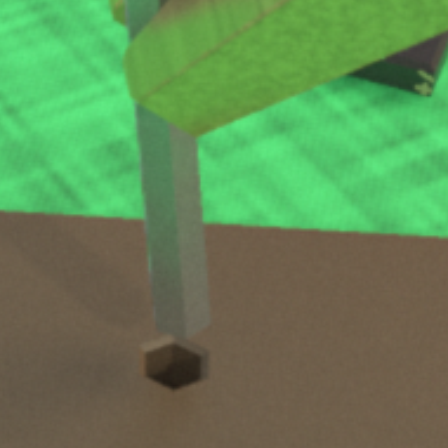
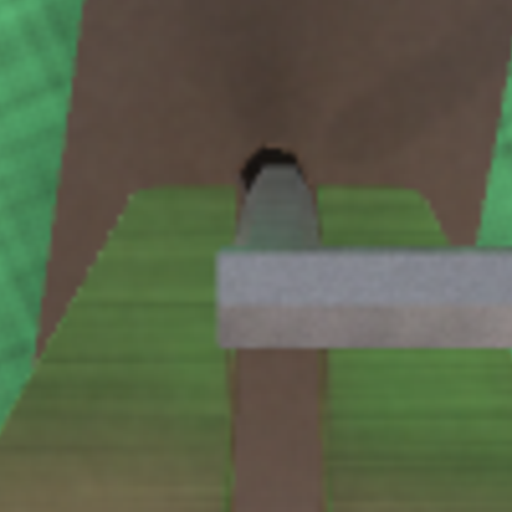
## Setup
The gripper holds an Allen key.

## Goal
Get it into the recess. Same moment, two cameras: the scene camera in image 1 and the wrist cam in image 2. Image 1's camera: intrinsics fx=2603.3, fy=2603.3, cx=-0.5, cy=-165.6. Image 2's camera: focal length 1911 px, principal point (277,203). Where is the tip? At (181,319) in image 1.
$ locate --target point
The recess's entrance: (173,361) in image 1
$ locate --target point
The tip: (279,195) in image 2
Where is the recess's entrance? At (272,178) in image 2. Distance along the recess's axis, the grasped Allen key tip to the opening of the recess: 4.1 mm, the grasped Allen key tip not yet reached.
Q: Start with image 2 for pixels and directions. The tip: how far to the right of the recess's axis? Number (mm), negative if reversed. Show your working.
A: Tip at (279,195), recess at (272,178)
Gap along the axis ≈ 4.1 mm
Pushed straight in, it lands at (279,184)
Its miss has a component of 6.8 px to the right
Scale that way ≈ 13.25 px/mm
Offset = 6.8 / 13.25 = 0.5 mm
=> +0.5

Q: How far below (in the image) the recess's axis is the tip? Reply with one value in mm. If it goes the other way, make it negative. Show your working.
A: Tip at (279,195), recess at (272,178)
Gap along the axis ≈ 4.1 mm
Pushed straight in, it lands at (279,184)
Its miss has a component of 6.0 px toward the bottom of the picture
Scale that way ≈ 13.0 px/mm
Offset = 6.0 / 13.0 = 0.5 mm
=> +0.5

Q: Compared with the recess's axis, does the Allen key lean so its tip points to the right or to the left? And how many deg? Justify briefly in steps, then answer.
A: Tip at (279,195)
50 mm back along its center line: (275,278)
If it were straight, that would be at (280,408)
The difference has a component of 4.8 px to the left
At about 21.03 px/mm, that's 4.8 / 21.03 = 0.2 mm
Its rear end leans asin(0.2 / 50) = 0° that way
=> 0°

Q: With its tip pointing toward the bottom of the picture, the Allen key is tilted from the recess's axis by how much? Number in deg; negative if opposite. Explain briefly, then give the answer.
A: Tip at (279,195)
50 mm back along its center line: (275,278)
If it were straight, that would be at (280,408)
The difference has a component of 128.3 px toward the top of the picture
At about 20.26 px/mm, that's 128.3 / 20.26 = 6.3 mm
Its rear end leans asin(6.3 / 50) = 7° that way, so its tip points toward the bottom of the picture
=> +7
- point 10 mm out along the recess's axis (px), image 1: (182,267)
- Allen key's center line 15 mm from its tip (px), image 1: (169,175)
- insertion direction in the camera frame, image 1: [-0.03, 0.83, 0.56]
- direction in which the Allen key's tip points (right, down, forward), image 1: [0.10, 0.81, 0.57]
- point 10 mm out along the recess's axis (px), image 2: (272,206)
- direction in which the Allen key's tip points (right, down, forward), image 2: [0.00, -0.08, 1.00]
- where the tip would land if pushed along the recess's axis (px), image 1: (178,356)
